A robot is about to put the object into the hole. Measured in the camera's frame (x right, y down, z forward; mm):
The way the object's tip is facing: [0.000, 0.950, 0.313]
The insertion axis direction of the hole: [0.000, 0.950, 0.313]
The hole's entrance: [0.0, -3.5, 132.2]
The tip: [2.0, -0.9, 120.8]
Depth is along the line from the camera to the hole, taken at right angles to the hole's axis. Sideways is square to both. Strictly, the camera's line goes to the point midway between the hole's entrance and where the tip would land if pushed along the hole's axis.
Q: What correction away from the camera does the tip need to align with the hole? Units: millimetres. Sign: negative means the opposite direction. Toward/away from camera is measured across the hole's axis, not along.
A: +11.7

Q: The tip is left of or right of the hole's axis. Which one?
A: right

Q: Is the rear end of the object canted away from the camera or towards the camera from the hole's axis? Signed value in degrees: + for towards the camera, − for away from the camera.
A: 0
